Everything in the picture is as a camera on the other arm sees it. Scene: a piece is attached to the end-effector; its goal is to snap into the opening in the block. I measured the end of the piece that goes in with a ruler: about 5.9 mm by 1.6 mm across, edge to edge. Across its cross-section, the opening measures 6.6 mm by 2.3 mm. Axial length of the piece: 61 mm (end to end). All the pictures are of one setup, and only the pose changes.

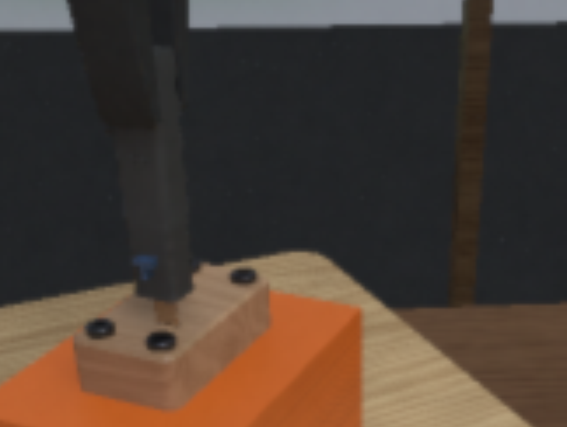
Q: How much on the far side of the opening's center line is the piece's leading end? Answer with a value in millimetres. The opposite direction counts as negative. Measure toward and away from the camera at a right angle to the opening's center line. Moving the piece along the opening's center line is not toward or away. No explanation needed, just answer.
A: 0
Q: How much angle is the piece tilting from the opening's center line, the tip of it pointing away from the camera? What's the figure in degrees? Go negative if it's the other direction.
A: 0
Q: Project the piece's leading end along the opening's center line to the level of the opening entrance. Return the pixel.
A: (168, 322)

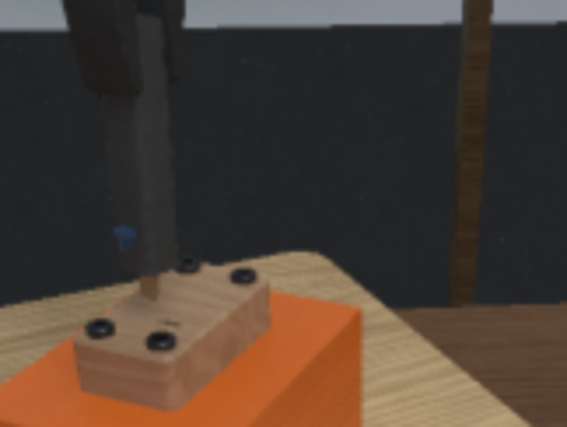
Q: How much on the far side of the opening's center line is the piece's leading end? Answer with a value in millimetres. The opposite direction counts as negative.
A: +2
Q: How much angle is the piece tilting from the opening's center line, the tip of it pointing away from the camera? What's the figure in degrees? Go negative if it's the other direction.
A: -2
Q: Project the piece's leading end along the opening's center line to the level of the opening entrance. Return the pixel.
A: (154, 320)

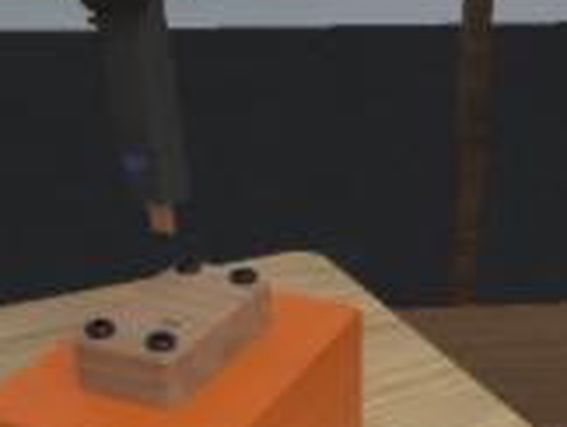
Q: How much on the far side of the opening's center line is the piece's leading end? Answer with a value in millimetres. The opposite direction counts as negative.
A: 0
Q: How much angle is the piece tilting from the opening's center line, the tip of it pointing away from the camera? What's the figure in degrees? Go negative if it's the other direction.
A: +2
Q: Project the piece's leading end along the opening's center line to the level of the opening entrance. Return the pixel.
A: (175, 323)

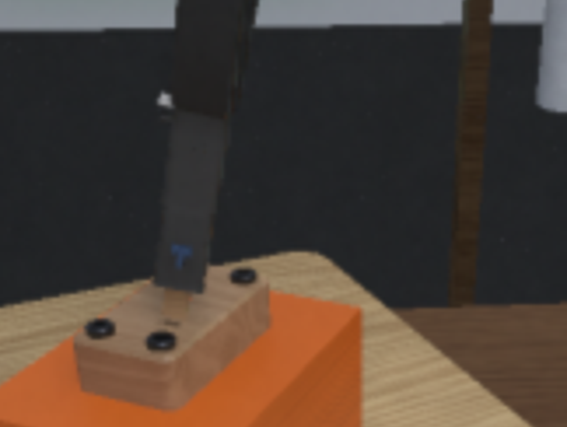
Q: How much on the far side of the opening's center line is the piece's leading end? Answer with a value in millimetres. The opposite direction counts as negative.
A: +1
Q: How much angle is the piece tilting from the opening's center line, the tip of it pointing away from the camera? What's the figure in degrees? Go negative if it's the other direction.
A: -8
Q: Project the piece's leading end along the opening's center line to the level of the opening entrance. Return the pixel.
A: (174, 319)

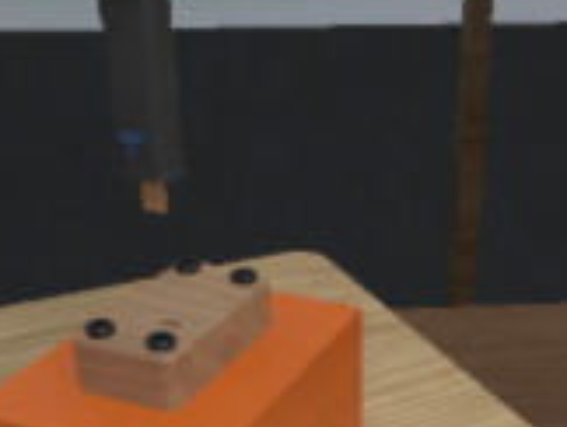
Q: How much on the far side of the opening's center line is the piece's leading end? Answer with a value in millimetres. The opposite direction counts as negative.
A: 0
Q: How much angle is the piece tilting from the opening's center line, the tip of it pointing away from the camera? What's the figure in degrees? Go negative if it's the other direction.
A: 0
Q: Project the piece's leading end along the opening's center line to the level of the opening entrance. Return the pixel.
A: (169, 323)

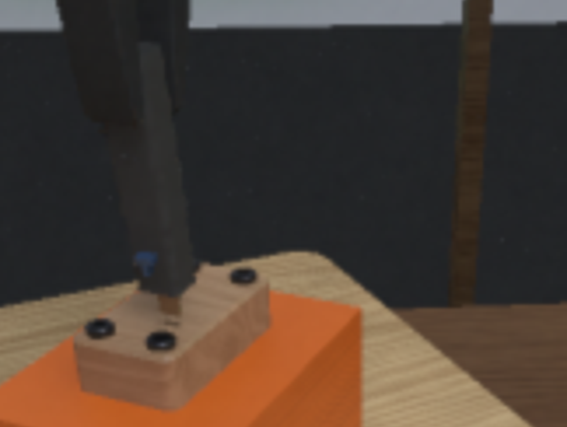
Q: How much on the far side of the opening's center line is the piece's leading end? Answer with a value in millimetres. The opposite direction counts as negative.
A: +2
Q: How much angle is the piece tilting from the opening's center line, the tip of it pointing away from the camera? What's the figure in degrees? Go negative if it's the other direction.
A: +5
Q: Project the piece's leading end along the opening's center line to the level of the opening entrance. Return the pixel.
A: (173, 319)

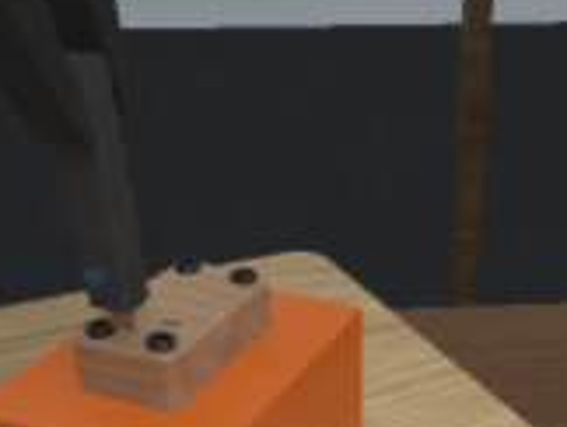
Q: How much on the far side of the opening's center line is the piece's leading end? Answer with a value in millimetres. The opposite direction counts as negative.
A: -4
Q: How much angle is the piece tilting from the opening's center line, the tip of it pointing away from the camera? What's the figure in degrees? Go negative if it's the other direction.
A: +6
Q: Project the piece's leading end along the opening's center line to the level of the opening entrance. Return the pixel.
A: (126, 335)

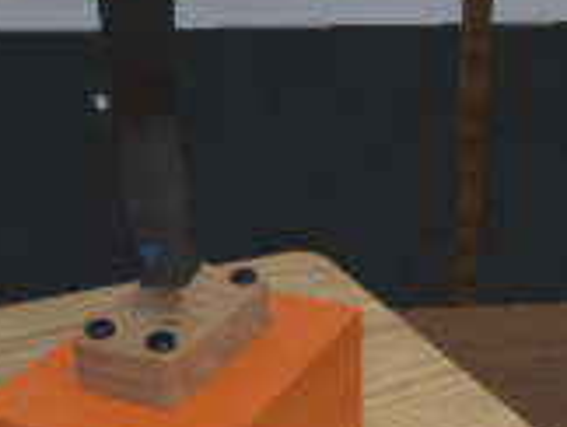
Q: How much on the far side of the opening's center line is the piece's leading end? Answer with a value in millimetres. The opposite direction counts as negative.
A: +2
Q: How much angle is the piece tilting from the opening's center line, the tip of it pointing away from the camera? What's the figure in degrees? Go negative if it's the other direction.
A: 0
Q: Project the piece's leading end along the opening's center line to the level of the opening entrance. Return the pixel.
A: (173, 319)
